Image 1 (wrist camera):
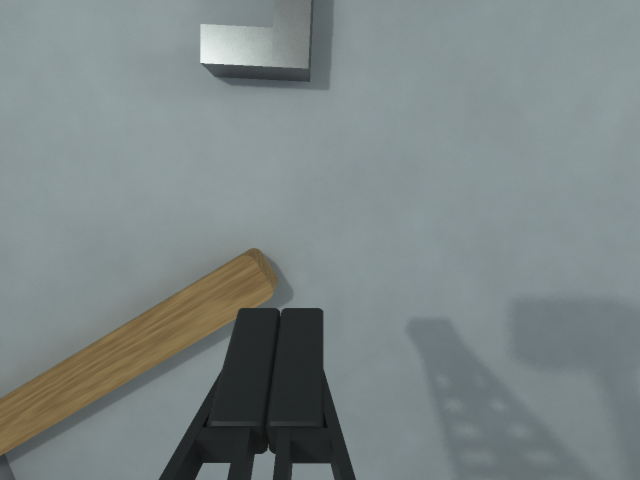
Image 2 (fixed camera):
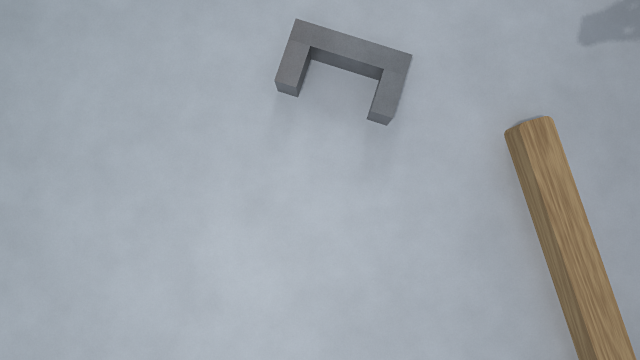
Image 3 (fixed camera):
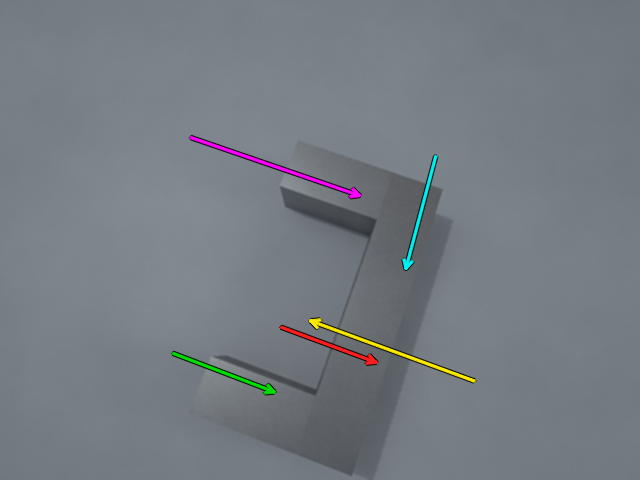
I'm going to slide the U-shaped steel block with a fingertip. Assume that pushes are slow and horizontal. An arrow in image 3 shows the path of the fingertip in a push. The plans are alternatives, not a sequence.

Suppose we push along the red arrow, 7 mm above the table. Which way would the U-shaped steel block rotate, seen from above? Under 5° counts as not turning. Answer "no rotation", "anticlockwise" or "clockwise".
anticlockwise

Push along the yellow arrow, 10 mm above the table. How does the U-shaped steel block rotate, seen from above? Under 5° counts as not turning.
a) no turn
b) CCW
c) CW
c

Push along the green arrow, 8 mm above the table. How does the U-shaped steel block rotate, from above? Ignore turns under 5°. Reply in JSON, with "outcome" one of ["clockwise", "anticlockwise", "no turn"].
{"outcome": "anticlockwise"}
